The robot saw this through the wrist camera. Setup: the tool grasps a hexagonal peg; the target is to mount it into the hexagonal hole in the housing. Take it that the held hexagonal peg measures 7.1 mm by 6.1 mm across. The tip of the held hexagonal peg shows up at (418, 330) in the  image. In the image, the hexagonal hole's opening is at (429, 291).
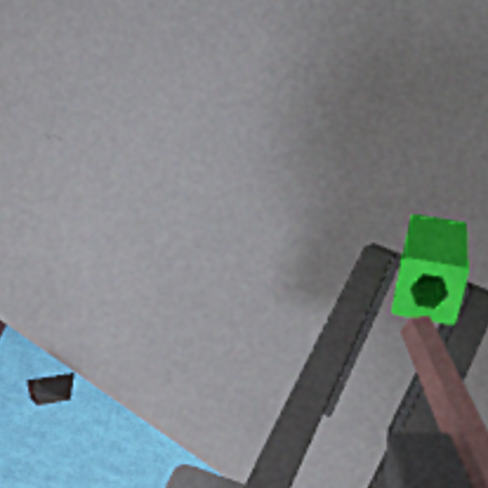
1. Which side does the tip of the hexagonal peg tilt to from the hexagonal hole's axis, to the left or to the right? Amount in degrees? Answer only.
left, 13°
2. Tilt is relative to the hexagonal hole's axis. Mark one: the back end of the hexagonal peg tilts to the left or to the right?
right
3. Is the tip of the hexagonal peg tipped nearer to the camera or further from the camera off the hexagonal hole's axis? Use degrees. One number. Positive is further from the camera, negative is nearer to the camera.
-1
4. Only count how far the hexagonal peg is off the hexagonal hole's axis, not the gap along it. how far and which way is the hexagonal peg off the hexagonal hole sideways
1.4 mm left
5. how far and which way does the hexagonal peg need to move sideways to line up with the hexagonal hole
1.4 mm right
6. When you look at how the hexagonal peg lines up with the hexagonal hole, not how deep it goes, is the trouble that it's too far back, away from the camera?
Yes
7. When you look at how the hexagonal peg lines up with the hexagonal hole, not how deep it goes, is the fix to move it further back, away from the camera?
No
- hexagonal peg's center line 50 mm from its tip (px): (483, 473)
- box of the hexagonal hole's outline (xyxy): [410, 274, 448, 308]
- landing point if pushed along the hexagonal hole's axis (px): (419, 320)
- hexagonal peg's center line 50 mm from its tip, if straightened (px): (403, 467)
